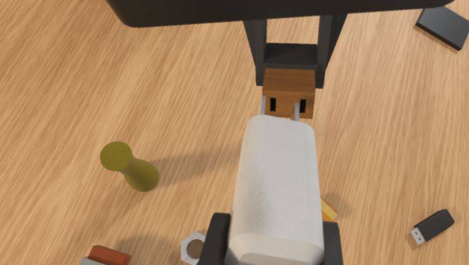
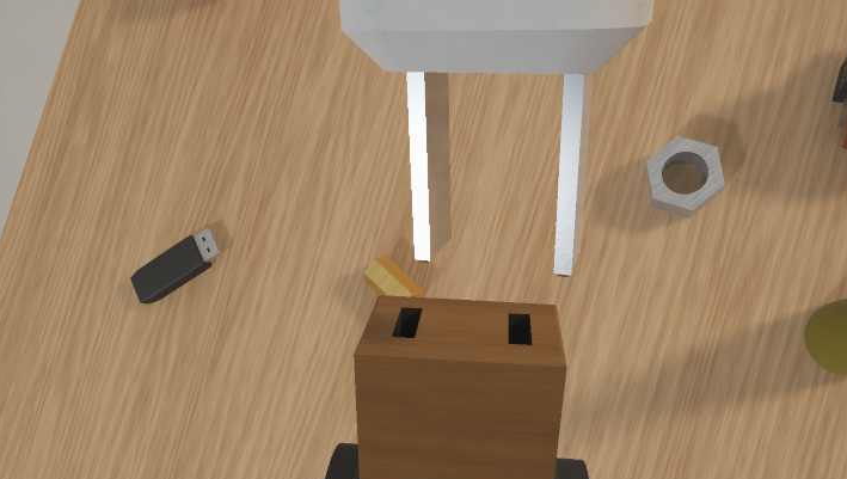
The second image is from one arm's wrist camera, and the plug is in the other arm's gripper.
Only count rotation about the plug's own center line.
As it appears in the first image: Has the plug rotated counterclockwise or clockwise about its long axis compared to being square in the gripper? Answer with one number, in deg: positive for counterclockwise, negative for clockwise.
-13

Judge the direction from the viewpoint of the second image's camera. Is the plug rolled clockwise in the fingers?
yes

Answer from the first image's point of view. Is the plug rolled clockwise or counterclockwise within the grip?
clockwise

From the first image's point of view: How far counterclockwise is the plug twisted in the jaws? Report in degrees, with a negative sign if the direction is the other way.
-13
